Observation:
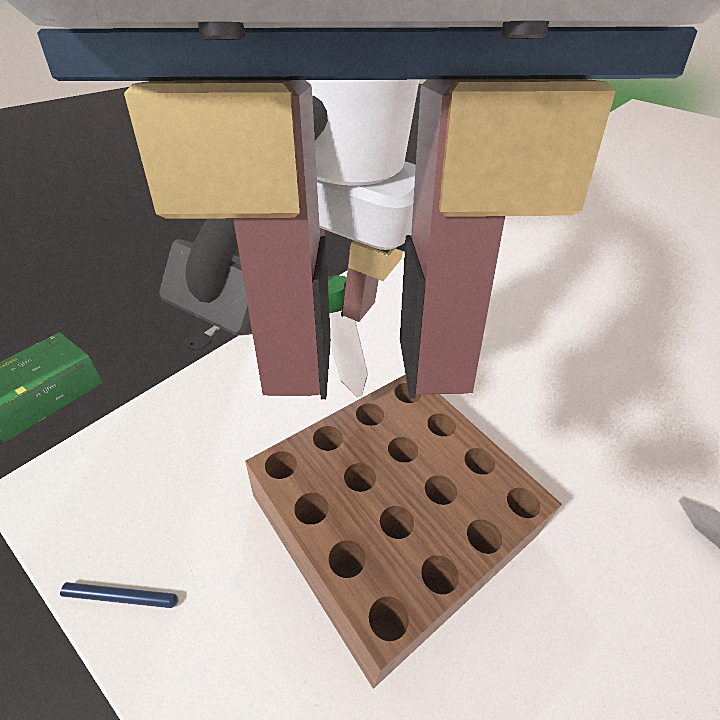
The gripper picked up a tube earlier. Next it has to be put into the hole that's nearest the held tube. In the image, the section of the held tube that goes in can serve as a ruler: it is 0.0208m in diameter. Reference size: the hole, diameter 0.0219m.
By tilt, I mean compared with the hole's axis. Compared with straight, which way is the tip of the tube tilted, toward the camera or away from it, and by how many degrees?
Toward the camera, 7°
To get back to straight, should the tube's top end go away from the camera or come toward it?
Toward
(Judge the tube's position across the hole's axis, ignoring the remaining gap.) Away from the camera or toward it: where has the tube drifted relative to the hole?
Away from it
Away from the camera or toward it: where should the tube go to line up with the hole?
Toward it
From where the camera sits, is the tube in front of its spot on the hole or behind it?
behind
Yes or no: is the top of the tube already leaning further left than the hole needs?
yes
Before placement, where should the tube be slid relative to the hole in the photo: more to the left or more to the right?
It should be slid more to the right.
